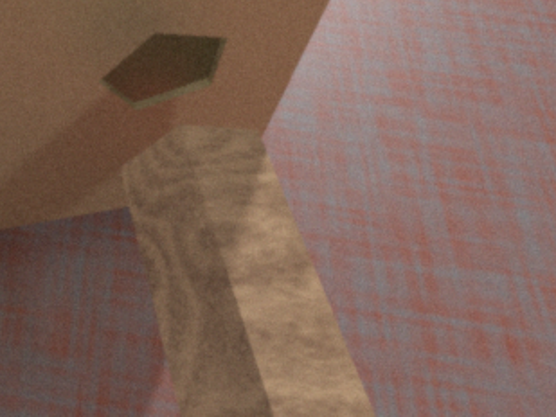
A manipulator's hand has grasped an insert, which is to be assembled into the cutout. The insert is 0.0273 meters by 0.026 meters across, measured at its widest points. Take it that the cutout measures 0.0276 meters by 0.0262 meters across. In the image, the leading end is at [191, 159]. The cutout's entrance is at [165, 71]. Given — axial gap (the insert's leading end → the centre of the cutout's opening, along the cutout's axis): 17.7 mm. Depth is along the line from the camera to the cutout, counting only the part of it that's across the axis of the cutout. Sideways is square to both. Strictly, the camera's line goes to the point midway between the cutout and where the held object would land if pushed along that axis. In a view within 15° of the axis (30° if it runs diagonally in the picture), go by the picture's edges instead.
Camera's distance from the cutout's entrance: 15.5 cm
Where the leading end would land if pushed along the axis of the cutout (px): [162, 86]
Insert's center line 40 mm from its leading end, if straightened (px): [276, 380]
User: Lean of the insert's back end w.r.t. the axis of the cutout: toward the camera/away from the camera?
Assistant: Toward
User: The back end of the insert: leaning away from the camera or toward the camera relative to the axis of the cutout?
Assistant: Toward
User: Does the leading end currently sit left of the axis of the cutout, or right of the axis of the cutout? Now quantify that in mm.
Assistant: Left, 1.8 mm
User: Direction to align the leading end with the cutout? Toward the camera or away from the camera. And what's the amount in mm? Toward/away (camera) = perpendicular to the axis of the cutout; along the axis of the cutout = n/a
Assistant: Toward, 5.3 mm
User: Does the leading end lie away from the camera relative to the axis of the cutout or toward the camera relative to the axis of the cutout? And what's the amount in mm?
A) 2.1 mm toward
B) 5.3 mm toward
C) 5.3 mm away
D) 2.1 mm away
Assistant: C
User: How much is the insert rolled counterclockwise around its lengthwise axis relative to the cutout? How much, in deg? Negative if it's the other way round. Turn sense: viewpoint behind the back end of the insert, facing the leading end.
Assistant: 1
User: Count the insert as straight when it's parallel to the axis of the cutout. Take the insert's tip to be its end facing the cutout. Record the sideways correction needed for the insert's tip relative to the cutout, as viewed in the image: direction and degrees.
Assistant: Left, 3°
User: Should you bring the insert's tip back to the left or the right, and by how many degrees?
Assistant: The left, 3°
